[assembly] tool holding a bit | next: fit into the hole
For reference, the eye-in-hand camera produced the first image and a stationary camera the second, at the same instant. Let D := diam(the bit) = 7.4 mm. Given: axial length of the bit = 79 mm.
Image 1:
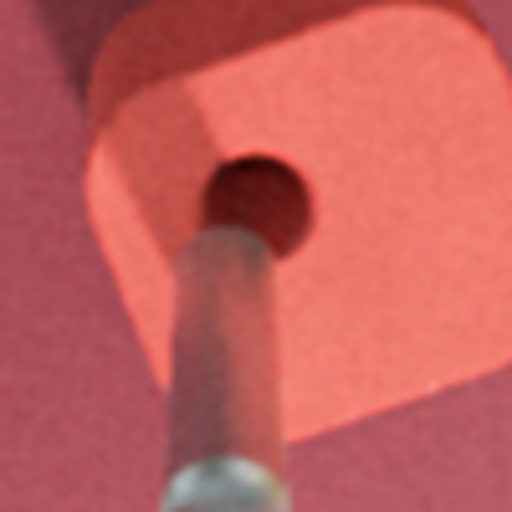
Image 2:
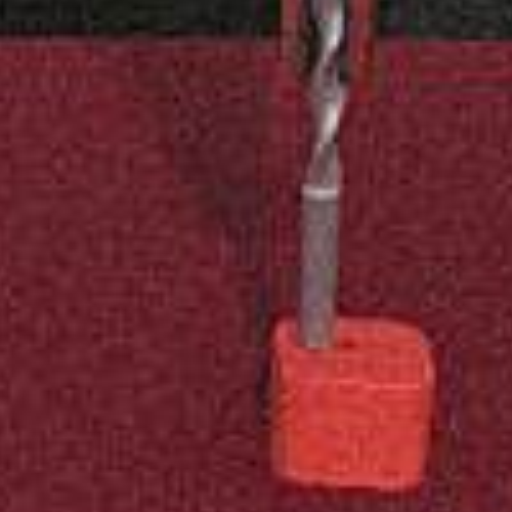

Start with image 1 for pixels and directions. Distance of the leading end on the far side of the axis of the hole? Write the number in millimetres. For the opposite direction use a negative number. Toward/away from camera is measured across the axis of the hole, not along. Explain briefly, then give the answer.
Image 1: leading end at (225, 270), hole at (256, 207)
Image 2: leading end at (315, 346), hole at (332, 340)
Let g be the gap along the axis, d the offset away from image 1's camera, and s the offset to the right in image 1
s ≈ -2.7 mm
In image 1 it looks 4.1 mm out along the axis: 0.34 g + 0.94 d + 0.02 s = 4.1
In image 2 it looks -1.4 mm out along the axis: 0.9 g - 0.44 d - 0.06 s = -1.4
Solving: g = 0.4 mm, d = 4.3 mm
=> 4.3
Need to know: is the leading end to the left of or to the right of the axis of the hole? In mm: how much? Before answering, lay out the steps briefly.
Leading end at (225, 270), hole at (256, 207)
Gap along the axis ≈ 0.3 mm
Pushed straight in, it lands at (225, 269)
Its miss has a component of 37.7 px left
Scale that way ≈ 14.18 px/mm
Offset = 37.7 / 14.18 = 2.7 mm
=> Left, 2.7 mm
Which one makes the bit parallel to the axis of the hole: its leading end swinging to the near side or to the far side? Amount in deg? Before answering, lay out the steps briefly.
If it were straight, the bit would be seen about 21° from end-on
It's seen about 24° from end-on
Its back end leans 24 - 21 = 3° to the far side, so its leading end points to the near side
=> Far side, 3°
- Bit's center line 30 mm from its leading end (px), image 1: (225, 476)
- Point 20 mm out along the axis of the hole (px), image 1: (270, 314)
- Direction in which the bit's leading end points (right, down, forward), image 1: [0.00, -0.38, 0.92]
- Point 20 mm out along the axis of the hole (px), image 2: (340, 250)
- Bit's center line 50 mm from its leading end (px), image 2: (324, 118)
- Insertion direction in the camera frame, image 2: [-0.02, 0.93, 0.37]
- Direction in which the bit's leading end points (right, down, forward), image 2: [0.03, 0.91, 0.40]
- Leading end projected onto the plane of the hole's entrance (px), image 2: (315, 347)
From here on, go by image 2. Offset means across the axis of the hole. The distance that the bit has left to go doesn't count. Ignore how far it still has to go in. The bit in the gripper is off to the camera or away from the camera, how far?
To the camera, 4.0 mm.
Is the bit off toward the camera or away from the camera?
toward the camera
